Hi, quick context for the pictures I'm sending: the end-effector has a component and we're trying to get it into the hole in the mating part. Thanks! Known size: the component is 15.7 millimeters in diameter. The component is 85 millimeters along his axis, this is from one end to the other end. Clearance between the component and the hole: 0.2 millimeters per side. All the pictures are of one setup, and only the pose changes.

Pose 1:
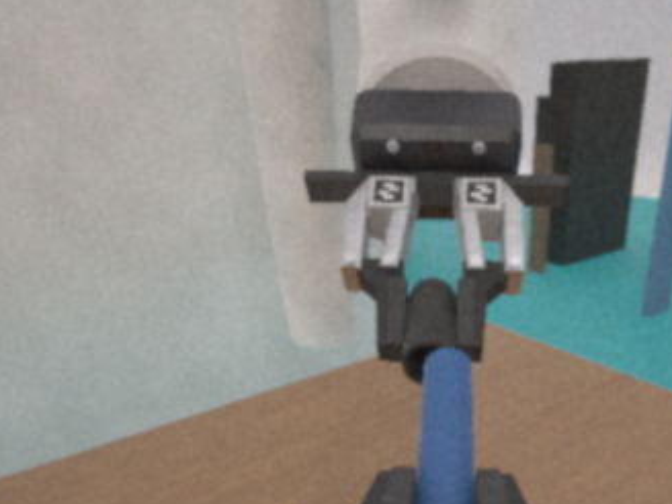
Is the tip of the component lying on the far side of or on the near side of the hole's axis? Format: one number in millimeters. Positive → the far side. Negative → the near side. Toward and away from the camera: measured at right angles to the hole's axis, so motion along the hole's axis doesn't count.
-8.3
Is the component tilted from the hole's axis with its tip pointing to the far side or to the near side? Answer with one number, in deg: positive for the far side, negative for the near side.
0.0
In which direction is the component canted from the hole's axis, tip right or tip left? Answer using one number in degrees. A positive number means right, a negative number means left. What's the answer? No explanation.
0.0
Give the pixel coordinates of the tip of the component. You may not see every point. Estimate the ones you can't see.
x=448, y=364

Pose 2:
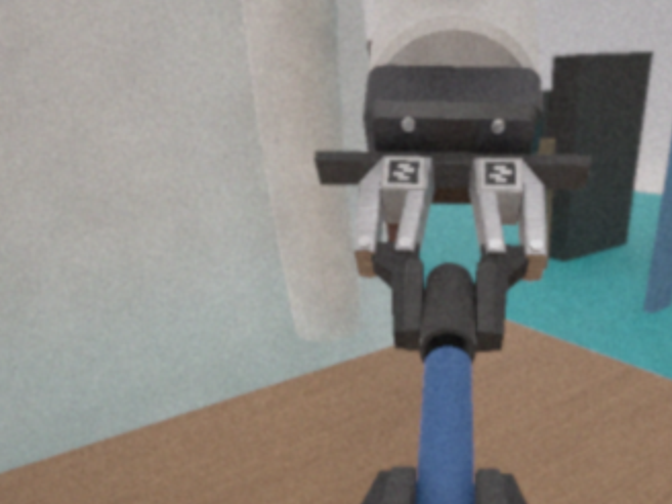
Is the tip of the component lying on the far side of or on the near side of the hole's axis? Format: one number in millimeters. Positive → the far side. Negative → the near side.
-0.1
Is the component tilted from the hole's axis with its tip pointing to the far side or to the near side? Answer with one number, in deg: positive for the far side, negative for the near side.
0.0
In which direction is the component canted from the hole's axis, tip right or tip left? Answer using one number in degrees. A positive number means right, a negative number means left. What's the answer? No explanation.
-0.1
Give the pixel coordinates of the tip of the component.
x=448, y=363

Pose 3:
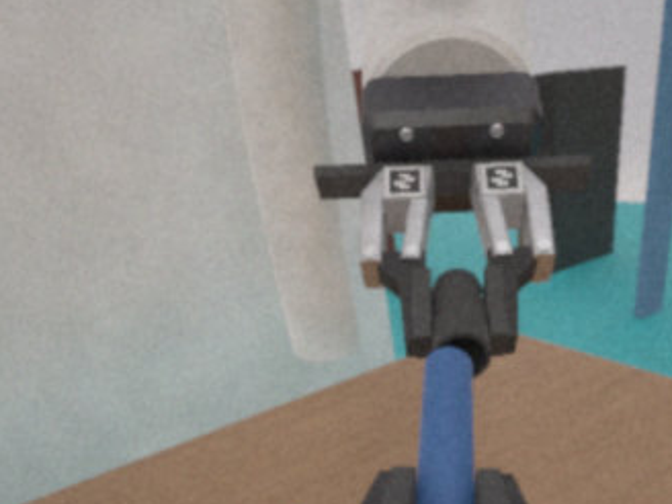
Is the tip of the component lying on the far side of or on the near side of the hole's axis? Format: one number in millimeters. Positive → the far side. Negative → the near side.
0.7
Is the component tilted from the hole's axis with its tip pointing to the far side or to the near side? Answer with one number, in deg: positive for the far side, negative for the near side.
-1.6
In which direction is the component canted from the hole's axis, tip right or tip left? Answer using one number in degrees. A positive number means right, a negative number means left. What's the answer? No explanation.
2.6
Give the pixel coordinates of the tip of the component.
x=448, y=363

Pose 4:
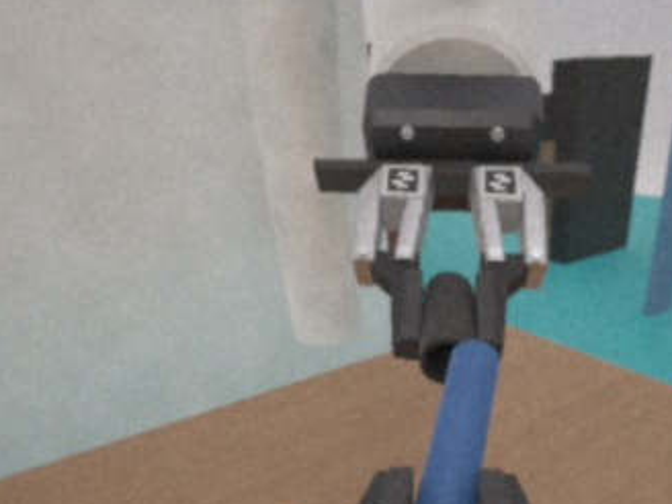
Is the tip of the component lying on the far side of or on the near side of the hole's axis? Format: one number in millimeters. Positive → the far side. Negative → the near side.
-4.9
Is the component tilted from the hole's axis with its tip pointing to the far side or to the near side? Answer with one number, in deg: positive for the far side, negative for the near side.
-3.8
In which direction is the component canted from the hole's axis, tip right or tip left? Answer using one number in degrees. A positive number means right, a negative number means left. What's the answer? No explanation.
8.8
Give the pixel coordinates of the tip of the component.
x=476, y=356

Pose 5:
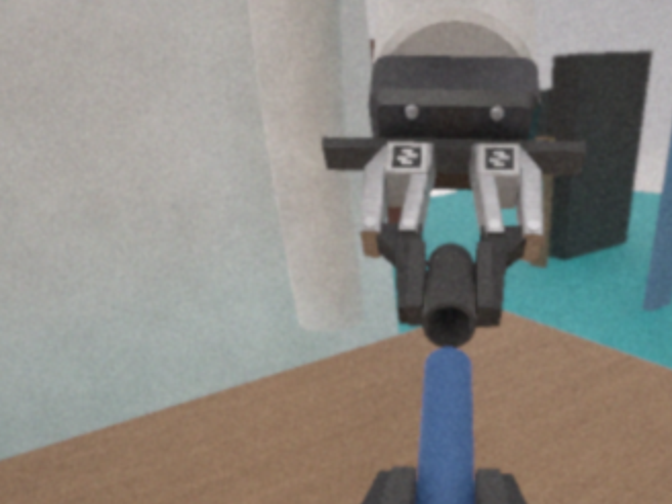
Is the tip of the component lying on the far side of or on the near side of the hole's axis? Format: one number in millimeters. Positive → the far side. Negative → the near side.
0.0
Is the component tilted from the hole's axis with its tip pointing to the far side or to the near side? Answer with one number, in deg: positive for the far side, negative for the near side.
0.0
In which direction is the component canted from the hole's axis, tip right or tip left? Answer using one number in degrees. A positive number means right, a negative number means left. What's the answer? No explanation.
0.0
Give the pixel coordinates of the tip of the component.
x=448, y=363
